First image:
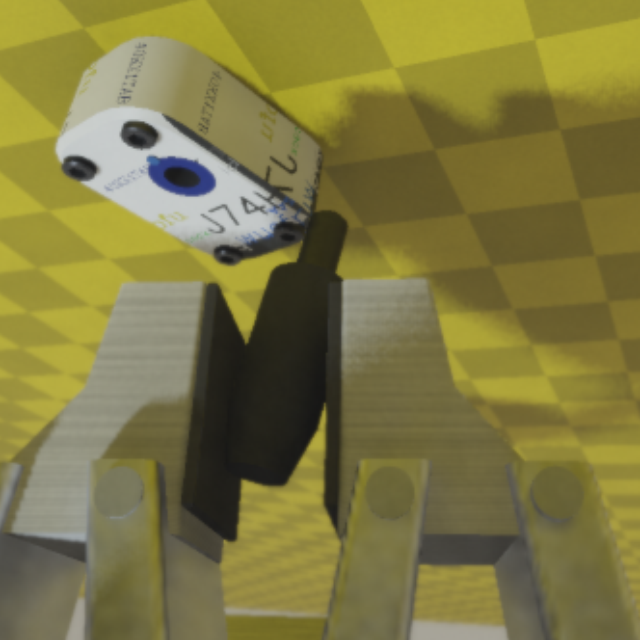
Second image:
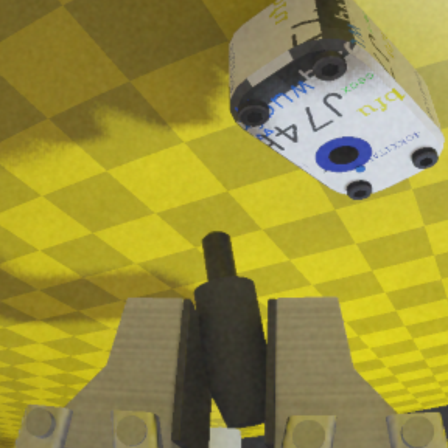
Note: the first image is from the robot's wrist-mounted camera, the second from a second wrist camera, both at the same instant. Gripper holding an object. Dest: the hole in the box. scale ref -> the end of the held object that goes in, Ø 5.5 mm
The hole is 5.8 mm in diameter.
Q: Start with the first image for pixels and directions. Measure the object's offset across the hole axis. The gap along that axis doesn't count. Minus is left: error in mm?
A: 22.5 mm
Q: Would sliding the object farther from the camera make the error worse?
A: No
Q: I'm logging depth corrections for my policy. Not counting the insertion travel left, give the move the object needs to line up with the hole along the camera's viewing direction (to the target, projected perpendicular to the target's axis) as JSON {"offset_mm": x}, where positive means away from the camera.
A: {"offset_mm": 13.6}
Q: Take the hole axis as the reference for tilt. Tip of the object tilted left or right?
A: Right
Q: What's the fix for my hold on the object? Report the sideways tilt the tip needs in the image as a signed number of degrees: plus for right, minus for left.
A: -8°
